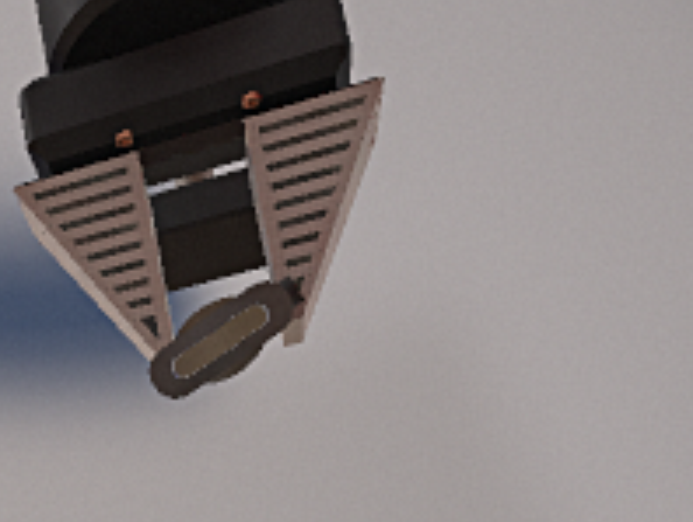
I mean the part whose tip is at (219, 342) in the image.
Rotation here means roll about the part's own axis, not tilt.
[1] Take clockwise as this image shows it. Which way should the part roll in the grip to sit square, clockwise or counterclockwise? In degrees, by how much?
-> 21 degrees clockwise
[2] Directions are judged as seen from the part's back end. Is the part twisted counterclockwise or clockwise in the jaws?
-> clockwise
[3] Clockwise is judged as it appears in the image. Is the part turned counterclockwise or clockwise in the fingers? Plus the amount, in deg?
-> 21 degrees counterclockwise
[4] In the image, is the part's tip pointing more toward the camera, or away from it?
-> toward
